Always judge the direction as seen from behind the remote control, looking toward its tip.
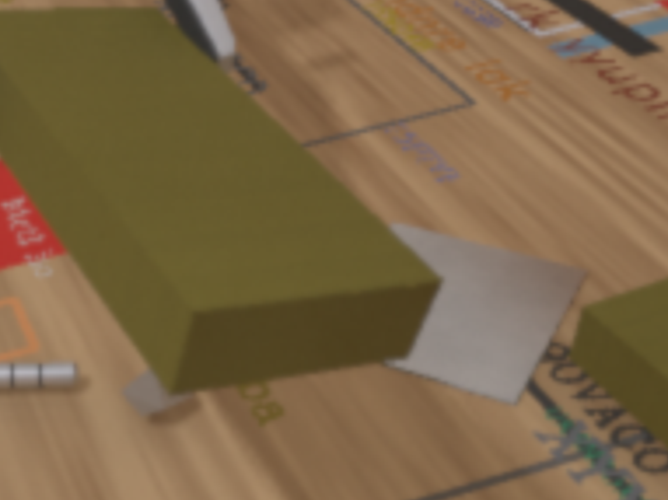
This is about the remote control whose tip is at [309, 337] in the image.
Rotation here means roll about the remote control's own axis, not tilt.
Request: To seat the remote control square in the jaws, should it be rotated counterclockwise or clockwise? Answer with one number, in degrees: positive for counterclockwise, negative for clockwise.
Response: -16

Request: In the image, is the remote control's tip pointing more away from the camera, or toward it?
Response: toward
